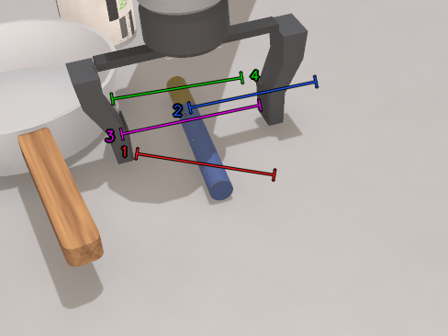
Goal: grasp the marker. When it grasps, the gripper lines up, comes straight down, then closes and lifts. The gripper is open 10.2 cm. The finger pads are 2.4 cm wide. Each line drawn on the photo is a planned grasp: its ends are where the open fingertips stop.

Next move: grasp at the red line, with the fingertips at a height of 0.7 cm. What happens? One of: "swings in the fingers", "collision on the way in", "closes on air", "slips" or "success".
success
